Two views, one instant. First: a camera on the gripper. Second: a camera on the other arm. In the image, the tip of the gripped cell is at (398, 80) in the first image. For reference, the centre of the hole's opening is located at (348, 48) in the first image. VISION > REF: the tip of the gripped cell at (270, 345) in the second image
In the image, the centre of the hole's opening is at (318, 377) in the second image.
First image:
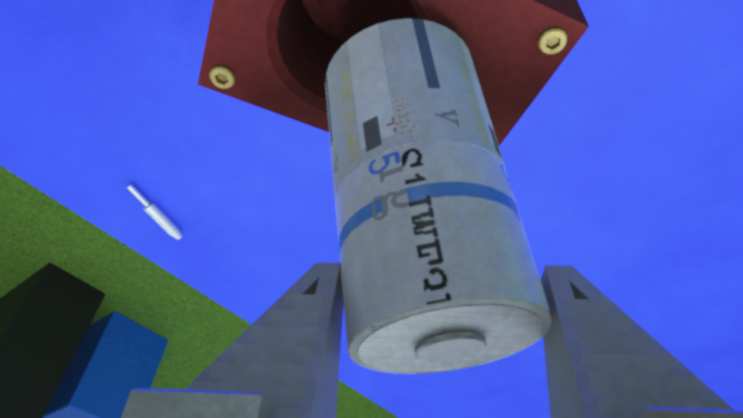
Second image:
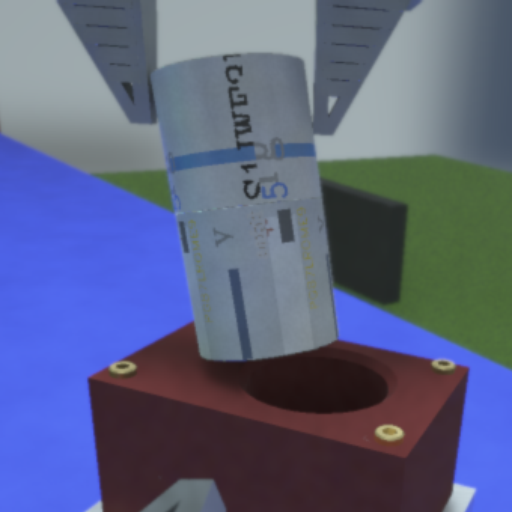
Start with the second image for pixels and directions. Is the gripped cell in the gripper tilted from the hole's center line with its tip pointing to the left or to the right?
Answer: right
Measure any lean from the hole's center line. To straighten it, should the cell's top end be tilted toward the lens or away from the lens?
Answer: Toward the lens, 12 degrees.
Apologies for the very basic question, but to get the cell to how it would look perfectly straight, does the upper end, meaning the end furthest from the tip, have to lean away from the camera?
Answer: No
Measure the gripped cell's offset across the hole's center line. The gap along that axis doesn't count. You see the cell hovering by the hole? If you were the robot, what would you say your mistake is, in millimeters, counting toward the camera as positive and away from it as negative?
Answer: -5.1 mm
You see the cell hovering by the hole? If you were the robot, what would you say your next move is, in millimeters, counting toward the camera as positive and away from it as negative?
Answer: +5.1 mm
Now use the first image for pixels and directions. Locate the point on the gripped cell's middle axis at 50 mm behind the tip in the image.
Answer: (437, 281)
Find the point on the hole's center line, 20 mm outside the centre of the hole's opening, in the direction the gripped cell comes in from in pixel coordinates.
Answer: (338, 97)
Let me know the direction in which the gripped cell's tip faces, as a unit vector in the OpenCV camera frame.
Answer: [-0.11, -0.83, 0.55]
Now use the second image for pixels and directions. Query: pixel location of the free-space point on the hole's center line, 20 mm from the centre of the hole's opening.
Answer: (321, 296)
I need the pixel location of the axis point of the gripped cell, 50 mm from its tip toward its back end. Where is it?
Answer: (236, 122)
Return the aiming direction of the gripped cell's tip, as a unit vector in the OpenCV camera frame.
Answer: [0.11, 0.96, 0.27]
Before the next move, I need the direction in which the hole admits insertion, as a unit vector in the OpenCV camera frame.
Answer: [-0.07, 0.89, 0.45]
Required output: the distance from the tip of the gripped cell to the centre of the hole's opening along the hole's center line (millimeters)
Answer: 5.6 mm
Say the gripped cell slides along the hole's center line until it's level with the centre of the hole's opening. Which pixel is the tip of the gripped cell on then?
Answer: (270, 366)
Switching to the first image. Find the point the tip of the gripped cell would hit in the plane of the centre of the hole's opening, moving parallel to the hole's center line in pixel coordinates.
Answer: (399, 67)
